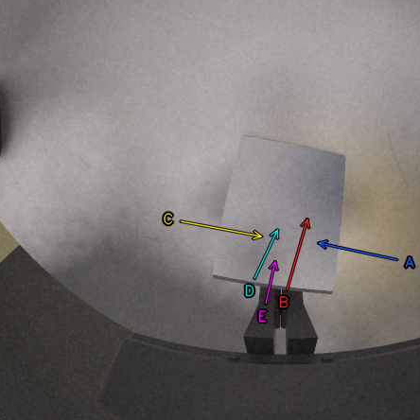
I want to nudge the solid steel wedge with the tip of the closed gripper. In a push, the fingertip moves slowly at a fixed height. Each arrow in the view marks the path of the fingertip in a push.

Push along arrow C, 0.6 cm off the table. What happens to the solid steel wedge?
It slides, and turns counterclockwise by about 25° (seen from above).
